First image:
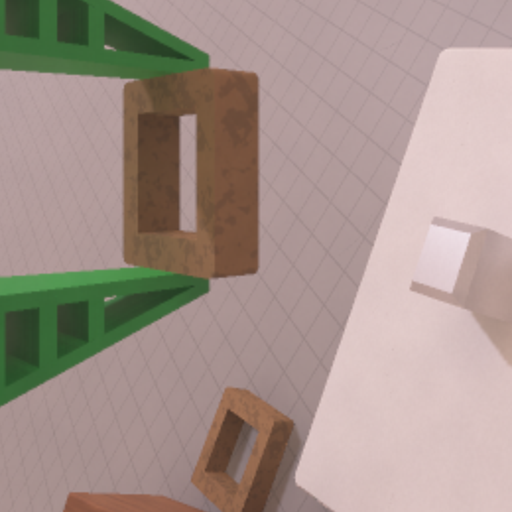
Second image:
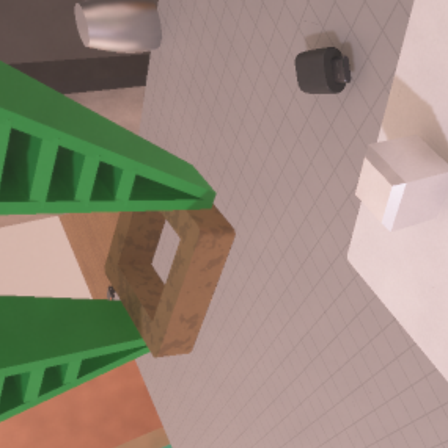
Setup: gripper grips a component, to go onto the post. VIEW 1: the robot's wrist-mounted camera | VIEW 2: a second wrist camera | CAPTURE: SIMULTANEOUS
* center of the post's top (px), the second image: (373, 190)
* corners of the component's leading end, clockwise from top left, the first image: (165, 86), (260, 71), (260, 275), (165, 259)
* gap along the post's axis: 48.3 mm
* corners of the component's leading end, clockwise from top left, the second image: (172, 153), (238, 231), (191, 356), (136, 270)
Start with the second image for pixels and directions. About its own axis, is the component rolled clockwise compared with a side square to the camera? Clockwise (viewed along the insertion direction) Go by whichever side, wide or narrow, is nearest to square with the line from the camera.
yes
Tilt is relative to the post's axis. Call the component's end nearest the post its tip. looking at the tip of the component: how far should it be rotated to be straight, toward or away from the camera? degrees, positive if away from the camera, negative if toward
-12°
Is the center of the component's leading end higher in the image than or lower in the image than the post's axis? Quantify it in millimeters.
2.6 mm lower
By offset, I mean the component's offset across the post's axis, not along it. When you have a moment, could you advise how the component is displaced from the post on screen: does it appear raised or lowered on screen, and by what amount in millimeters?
Lowered, 2.6 mm
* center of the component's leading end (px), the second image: (181, 252)
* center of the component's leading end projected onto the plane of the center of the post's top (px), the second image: (380, 199)
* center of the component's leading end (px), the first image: (209, 173)
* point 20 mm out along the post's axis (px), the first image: (362, 229)
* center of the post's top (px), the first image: (440, 257)
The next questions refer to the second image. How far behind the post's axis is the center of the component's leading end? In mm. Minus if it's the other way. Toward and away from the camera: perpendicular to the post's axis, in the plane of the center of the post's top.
-2.1
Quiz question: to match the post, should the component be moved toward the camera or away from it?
Away from it
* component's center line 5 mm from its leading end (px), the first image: (177, 173)
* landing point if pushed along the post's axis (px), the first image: (430, 253)
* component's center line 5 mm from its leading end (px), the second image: (156, 252)
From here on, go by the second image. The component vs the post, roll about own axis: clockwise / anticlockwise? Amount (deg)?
7° anticlockwise
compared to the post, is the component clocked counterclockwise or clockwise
counterclockwise
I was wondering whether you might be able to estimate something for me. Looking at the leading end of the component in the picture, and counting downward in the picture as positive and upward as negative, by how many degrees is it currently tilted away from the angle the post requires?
+15°
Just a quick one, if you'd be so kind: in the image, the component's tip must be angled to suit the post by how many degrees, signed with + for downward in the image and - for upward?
-15°
